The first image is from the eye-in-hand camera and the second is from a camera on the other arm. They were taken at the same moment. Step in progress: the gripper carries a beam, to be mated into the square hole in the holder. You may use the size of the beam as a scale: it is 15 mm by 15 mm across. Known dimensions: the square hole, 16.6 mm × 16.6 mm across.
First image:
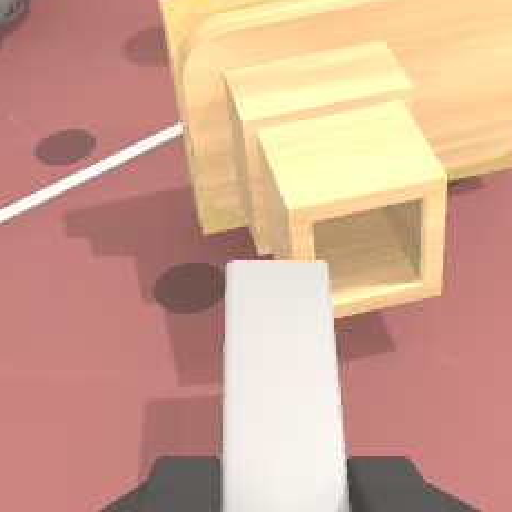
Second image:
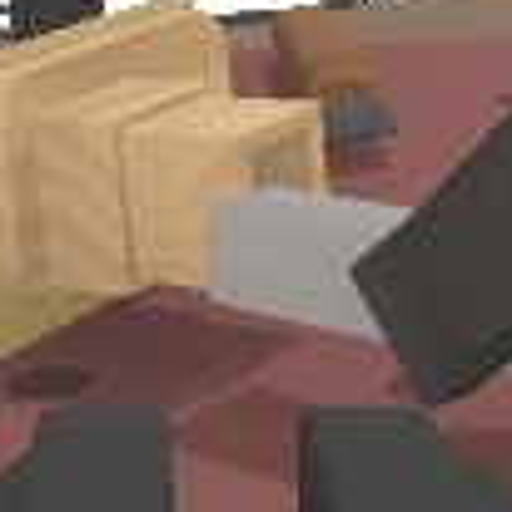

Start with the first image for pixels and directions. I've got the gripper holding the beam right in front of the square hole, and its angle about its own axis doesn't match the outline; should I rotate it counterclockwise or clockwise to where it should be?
Rotate it 6° counterclockwise.

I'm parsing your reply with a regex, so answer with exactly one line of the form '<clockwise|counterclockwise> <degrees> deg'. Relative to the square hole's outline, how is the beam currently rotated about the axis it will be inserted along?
clockwise 6 deg

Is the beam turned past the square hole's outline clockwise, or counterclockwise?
clockwise

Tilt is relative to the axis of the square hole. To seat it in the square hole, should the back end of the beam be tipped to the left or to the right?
right

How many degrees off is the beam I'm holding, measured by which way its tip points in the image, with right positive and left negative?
12°

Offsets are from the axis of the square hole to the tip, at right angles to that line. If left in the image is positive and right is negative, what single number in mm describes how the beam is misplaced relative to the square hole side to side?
+15.4 mm

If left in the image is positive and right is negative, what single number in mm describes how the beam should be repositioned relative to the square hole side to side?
-15.4 mm

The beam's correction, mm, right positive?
15.4 mm
